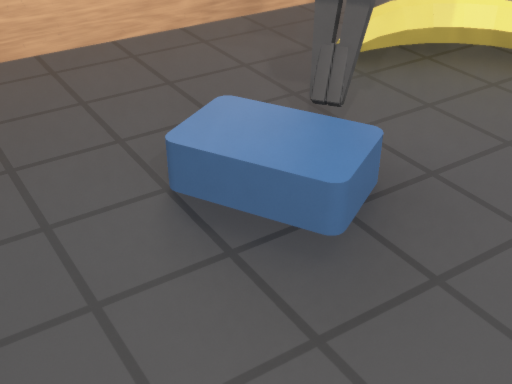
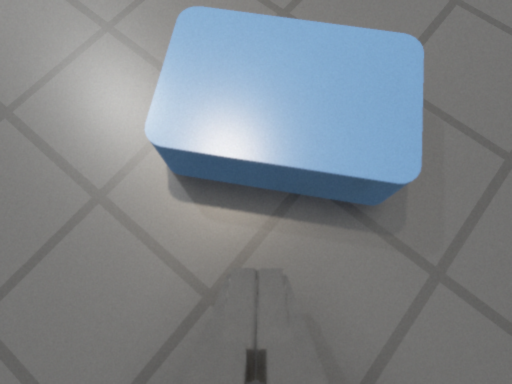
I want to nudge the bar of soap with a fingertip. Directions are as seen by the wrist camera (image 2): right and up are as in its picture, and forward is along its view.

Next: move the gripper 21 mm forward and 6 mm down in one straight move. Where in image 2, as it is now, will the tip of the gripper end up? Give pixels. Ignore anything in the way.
[257, 283]

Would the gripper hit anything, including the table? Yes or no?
Yes
